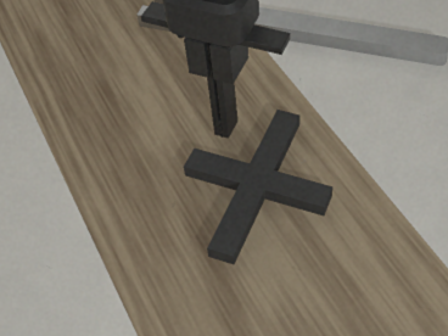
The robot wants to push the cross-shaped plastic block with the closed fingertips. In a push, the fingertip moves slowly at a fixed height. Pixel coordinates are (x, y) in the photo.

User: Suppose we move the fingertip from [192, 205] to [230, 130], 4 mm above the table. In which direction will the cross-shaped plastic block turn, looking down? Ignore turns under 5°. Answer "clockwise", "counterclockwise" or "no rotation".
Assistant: clockwise
